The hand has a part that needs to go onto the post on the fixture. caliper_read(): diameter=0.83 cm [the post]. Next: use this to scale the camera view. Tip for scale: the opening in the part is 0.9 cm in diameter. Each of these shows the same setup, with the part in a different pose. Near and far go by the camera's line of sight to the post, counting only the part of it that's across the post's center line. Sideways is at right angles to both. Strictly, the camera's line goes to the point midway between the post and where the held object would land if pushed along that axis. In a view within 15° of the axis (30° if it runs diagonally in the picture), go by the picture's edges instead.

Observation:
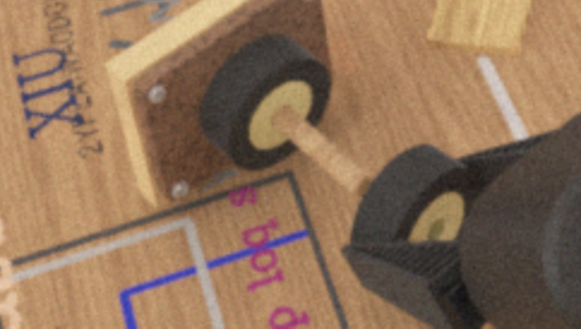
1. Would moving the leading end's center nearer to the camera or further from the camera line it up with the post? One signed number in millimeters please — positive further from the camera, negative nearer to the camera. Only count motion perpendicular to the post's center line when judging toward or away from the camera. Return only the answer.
-0.7
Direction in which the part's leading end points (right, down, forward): [-0.76, -0.34, 0.56]

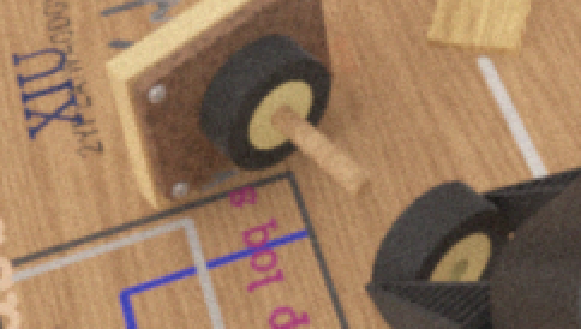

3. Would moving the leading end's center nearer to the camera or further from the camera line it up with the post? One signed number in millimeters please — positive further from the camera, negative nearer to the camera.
0.0
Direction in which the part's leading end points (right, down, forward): [-0.69, -0.42, 0.59]

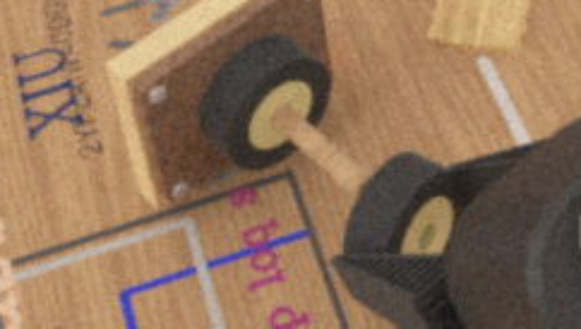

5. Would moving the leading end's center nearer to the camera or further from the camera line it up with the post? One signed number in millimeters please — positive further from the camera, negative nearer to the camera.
1.2
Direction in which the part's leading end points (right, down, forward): [-0.82, -0.25, 0.52]
